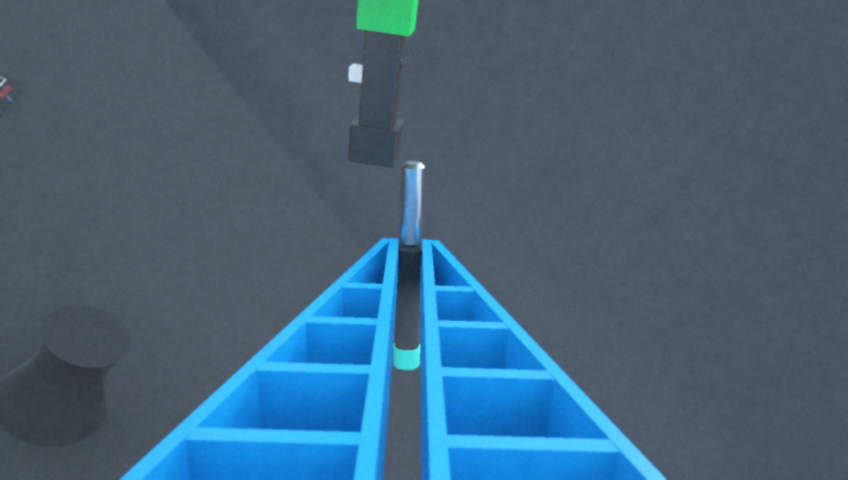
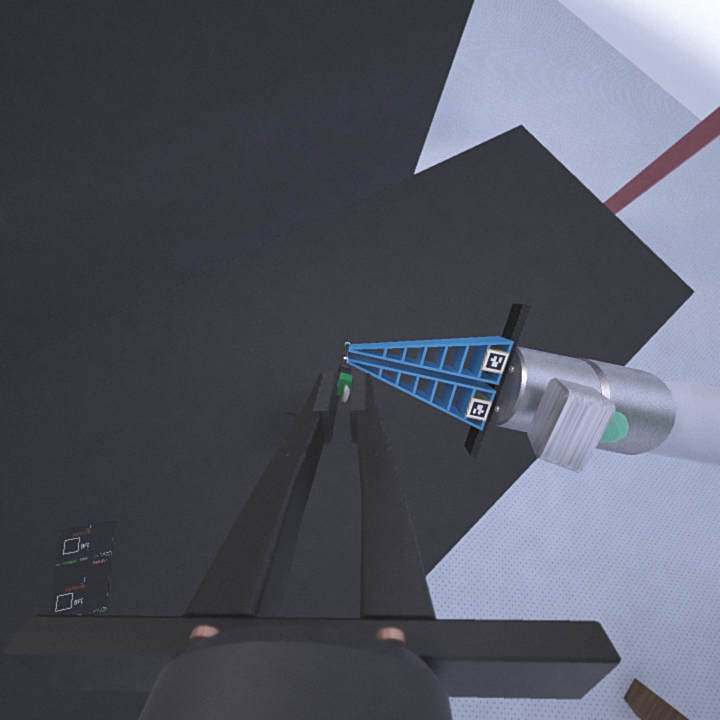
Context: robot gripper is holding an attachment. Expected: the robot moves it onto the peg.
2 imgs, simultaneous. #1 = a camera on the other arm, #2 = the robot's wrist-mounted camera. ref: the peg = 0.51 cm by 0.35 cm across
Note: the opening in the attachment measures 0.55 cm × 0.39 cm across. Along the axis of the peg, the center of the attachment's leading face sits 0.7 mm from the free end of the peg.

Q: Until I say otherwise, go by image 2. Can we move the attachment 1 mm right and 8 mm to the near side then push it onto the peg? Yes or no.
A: No. Tilt the attachment's back end 3° left and 5° to the far side, pivoting on its leading end. Twist it 6° counterclockwise, as seen from its back end. Then make that move, and slide it straight on.
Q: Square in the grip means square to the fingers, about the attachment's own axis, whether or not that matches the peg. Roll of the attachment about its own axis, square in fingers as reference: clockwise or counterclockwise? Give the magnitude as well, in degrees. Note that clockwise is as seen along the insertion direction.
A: Clockwise, 19°
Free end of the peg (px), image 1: (412, 162)
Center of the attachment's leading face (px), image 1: (374, 158)
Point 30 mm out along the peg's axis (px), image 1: (417, 19)
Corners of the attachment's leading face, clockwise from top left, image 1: (355, 148), (400, 155), (394, 168), (347, 161)
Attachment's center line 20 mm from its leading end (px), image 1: (382, 66)
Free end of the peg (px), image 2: (345, 360)
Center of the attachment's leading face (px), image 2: (343, 371)
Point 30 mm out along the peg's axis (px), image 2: (344, 373)
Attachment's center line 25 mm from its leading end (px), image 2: (344, 380)
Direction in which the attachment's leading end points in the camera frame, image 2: [-0.09, -0.19, 0.98]
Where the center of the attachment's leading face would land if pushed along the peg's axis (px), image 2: (343, 371)
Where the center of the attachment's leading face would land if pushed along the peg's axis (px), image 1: (374, 161)
